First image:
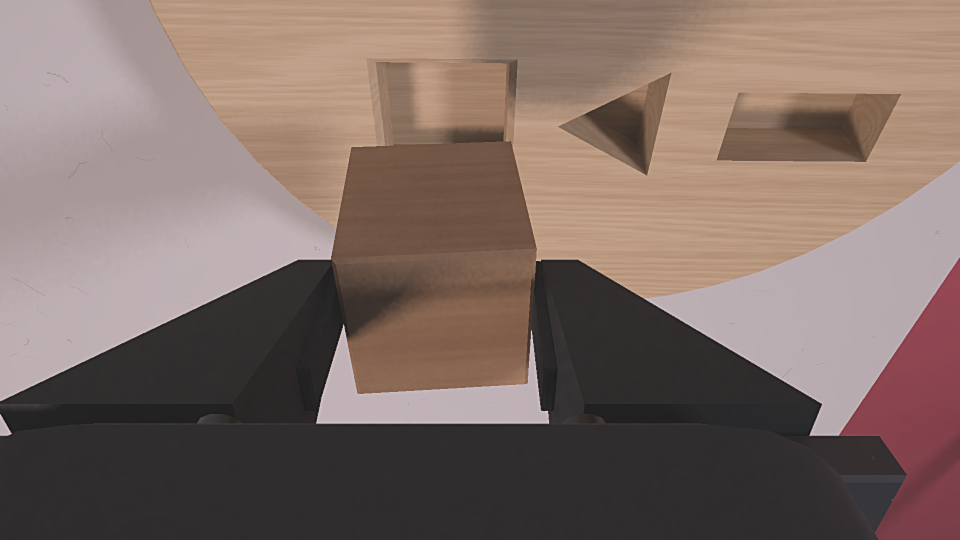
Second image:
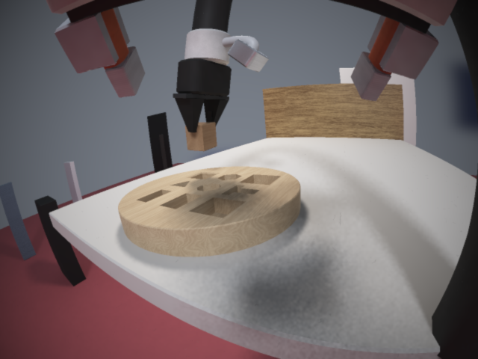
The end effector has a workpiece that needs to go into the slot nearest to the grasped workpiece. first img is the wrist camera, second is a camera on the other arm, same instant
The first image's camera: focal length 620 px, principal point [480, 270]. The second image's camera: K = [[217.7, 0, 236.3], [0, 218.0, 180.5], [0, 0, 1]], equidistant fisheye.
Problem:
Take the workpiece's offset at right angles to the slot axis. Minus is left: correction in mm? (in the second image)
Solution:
-3 mm
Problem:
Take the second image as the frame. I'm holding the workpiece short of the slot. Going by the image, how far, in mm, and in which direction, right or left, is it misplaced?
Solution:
3 mm, right
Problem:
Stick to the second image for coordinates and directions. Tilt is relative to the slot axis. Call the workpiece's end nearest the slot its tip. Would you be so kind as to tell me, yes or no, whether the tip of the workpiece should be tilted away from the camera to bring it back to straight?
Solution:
No
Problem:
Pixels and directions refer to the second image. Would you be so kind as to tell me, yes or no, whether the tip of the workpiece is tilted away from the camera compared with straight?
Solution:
Yes
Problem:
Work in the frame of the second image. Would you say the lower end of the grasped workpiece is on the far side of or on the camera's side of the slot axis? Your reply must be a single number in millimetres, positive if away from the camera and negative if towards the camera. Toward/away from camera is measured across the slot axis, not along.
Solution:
-3
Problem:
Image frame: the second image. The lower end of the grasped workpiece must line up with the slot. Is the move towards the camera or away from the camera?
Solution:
away
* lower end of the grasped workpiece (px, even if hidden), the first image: [435, 209]
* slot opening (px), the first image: [444, 125]
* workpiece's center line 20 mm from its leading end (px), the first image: [437, 267]
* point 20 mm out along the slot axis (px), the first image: [440, 168]
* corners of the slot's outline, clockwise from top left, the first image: [374, 65], [509, 66], [504, 177], [387, 177]
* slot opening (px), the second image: [203, 175]
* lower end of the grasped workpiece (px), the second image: [202, 148]
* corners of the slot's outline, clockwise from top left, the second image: [188, 177], [201, 172], [218, 173], [204, 178]
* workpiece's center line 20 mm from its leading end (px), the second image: [201, 135]
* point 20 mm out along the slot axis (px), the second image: [201, 162]
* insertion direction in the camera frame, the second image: [0.09, 0.96, 0.27]
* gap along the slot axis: 42 mm
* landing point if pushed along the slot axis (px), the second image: [205, 175]
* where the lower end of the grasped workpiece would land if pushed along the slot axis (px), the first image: [444, 110]
